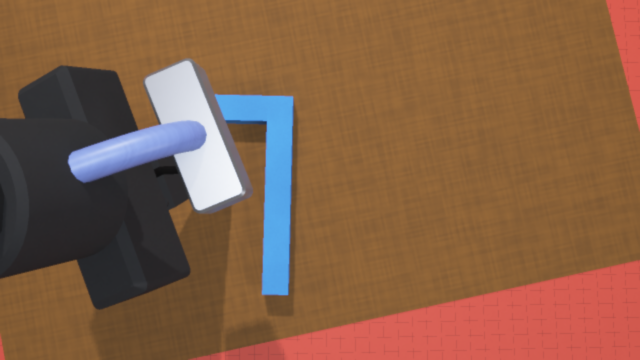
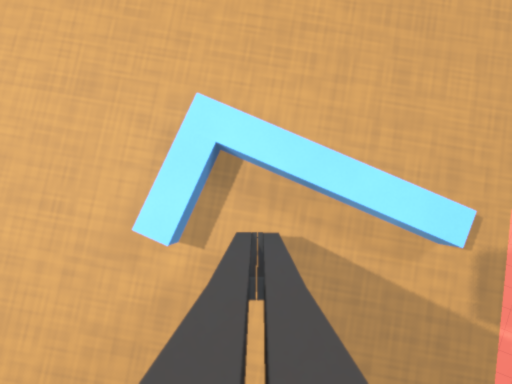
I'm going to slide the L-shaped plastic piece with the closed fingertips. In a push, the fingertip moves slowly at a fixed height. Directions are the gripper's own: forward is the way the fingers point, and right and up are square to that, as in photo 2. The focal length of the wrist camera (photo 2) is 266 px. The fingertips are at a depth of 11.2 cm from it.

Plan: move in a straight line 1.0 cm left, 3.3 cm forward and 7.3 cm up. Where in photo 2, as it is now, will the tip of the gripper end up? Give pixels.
[238, 58]

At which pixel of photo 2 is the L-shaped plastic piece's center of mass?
[283, 175]

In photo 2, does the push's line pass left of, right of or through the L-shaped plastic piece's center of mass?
Left of it

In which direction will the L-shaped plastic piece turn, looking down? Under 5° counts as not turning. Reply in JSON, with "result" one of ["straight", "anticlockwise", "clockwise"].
{"result": "clockwise"}

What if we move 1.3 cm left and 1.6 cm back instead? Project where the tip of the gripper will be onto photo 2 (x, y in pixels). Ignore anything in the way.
[220, 262]

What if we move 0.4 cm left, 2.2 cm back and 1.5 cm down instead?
[245, 307]
